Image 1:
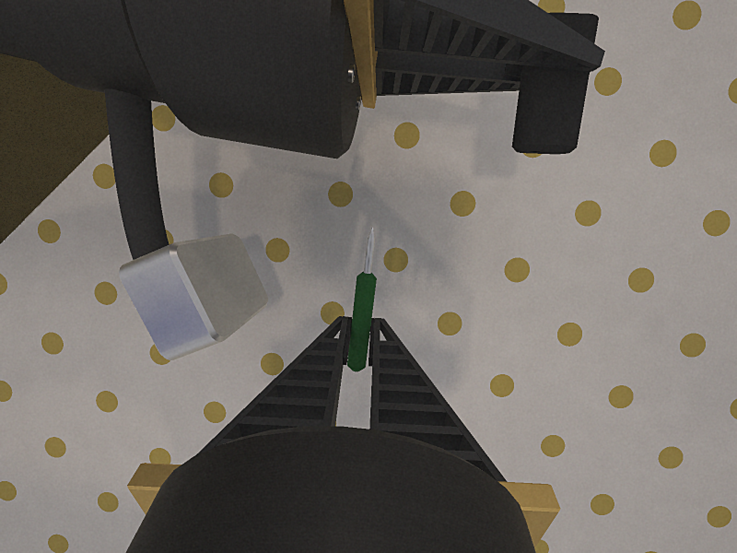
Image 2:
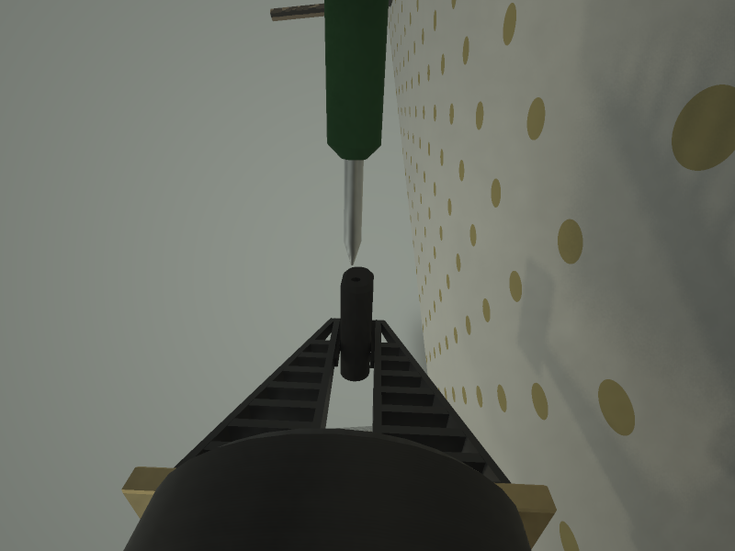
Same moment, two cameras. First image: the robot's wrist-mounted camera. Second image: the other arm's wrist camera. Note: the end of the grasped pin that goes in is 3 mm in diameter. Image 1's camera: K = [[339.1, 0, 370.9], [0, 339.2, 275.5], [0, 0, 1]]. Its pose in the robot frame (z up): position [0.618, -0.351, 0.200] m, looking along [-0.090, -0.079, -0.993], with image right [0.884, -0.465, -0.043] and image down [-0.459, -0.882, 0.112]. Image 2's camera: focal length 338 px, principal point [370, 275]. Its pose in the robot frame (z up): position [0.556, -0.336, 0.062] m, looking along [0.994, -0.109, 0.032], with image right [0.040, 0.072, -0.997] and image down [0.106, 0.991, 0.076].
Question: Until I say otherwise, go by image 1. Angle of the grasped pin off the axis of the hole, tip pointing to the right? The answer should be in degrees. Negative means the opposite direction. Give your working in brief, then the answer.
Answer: Tip at [372, 227]
50 mm back along its center line: [358, 344]
If it were straight, that would be at [367, 345]
The difference has a component of 8.8 px to the left
At about 2.3 px/mm, that's 8.8 / 2.3 = 3.8 mm
Its back end leans asin(3.8 / 50) = 4° that way, so its tip points to the right
Answer: +4
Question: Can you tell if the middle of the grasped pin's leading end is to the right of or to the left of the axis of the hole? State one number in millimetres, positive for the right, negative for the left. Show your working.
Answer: Tip at [372, 227], hole at [535, 151]
Gap along the axis ≈ 29.8 mm
Pushed straight in, it lands at [376, 146]
Its miss has a component of 159.6 px to the left
Scale that way ≈ 2.8 px/mm
Offset = 159.6 / 2.8 = 57.0 mm
Answer: -57.0
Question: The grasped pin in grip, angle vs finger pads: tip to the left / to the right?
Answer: right
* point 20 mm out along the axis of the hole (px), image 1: [527, 208]
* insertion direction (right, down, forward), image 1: [0.04, -0.97, -0.23]
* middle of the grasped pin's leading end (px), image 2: [352, 264]
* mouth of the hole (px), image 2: [355, 279]
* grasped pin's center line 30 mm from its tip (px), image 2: [355, 68]
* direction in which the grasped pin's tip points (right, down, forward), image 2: [-0.04, 0.88, 0.48]
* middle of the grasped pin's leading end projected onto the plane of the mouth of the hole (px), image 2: [350, 392]
